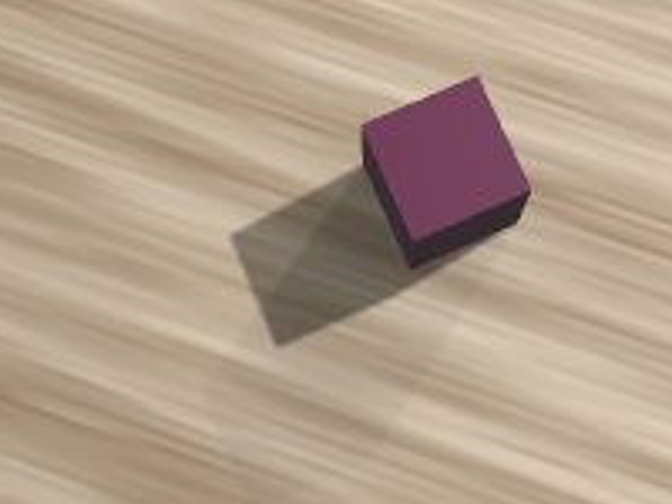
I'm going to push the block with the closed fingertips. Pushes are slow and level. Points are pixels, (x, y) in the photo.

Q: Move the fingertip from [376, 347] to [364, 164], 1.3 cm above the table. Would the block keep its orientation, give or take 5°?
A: No.
